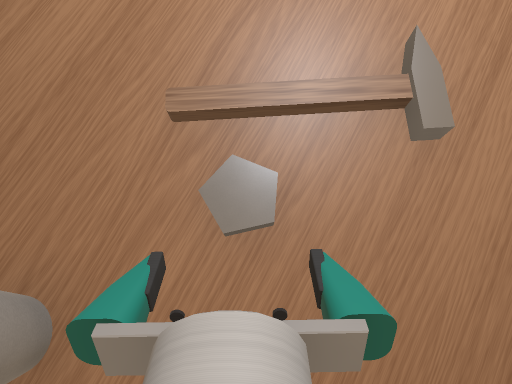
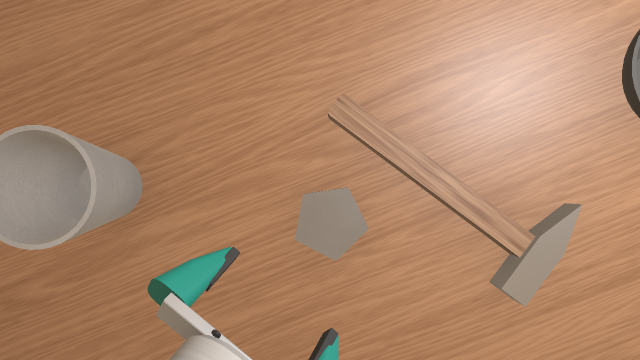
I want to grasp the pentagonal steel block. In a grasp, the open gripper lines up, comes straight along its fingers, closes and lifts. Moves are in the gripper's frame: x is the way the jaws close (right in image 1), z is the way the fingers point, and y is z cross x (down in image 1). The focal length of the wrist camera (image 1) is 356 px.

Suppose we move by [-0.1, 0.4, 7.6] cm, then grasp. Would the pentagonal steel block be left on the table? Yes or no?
Yes

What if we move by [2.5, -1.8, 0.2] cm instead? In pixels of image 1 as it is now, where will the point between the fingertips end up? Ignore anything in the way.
[289, 225]

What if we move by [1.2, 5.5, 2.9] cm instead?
[261, 295]

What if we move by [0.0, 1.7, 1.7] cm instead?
[239, 263]
